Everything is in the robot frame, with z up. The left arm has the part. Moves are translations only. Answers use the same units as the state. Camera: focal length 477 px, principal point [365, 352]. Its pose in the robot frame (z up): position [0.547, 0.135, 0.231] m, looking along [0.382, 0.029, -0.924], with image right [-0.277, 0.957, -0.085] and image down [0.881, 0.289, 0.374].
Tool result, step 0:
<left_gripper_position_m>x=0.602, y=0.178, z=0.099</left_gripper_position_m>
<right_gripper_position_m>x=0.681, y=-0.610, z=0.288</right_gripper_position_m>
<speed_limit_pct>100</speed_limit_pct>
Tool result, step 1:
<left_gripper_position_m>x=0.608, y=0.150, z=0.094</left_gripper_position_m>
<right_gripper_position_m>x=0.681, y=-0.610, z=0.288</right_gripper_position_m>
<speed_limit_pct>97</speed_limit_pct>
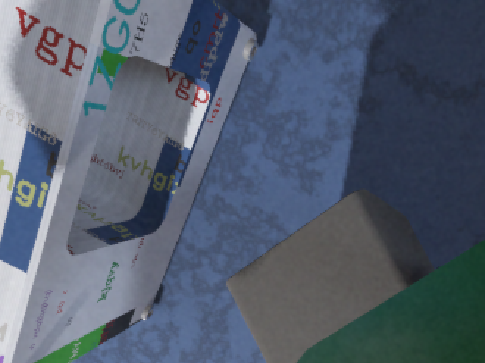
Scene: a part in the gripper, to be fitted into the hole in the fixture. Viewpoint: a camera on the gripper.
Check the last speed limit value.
97%
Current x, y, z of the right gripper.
x=0.681, y=-0.610, z=0.288
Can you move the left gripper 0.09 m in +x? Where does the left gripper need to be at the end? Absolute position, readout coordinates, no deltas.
x=0.698, y=0.150, z=0.094
